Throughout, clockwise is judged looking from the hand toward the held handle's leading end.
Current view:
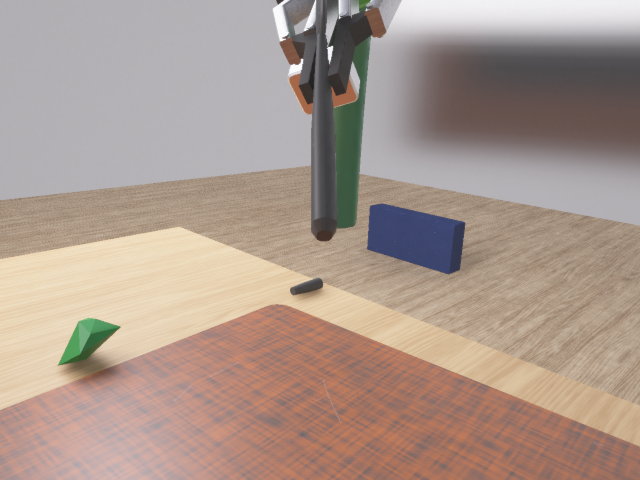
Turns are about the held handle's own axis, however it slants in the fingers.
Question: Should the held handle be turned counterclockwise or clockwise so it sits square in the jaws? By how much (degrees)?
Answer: 27° clockwise
